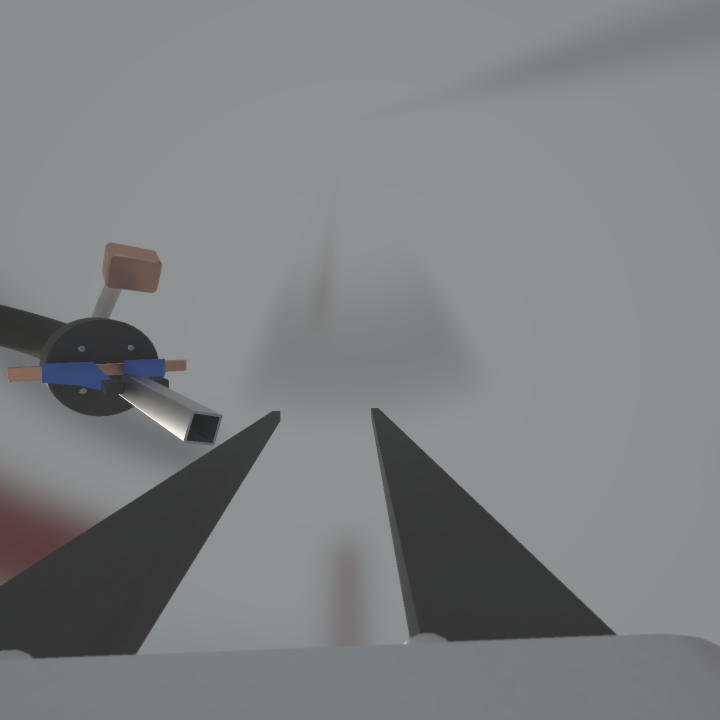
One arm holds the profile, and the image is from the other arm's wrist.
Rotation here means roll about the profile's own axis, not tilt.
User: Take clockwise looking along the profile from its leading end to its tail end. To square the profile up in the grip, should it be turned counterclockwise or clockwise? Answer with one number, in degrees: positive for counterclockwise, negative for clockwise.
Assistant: 16.1
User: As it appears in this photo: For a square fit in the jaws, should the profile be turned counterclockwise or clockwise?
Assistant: counterclockwise
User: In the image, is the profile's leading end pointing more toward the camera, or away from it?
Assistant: toward
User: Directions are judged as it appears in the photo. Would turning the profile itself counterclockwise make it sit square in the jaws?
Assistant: yes
